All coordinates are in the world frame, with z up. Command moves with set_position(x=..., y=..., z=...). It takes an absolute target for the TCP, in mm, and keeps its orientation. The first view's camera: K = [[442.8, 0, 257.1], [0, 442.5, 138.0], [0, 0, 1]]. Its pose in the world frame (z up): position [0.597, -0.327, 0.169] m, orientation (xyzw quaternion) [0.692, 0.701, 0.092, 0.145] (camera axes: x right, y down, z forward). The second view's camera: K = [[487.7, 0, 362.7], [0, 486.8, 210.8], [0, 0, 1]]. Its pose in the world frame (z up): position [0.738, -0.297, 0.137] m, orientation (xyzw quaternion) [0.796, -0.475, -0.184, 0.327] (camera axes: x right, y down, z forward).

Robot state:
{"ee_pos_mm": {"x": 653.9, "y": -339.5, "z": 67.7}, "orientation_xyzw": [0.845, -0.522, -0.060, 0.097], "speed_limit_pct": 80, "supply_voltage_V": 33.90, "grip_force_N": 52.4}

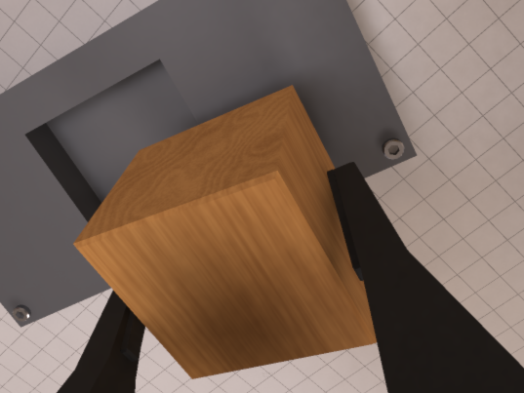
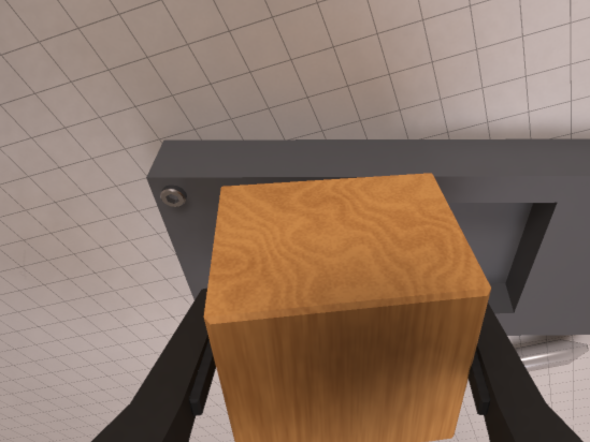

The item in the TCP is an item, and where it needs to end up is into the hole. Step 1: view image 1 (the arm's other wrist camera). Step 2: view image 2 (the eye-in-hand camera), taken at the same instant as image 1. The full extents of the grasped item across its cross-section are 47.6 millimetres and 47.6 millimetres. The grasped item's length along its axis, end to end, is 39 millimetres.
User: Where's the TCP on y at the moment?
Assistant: -339.5 mm

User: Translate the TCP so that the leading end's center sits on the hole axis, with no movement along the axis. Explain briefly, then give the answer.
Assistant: Now at {"x": 653.9, "y": -339.5, "z": 67.7}
Move by {"x": 0.5, "y": -38.4, "z": 0.0}
x: 653.9 + 0.5 = 654.4
y: -339.5 - 38.4 = -377.9
z: 67.7 + 0.0 = 67.7
Answer: set_position(x=654.4, y=-377.9, z=67.7)
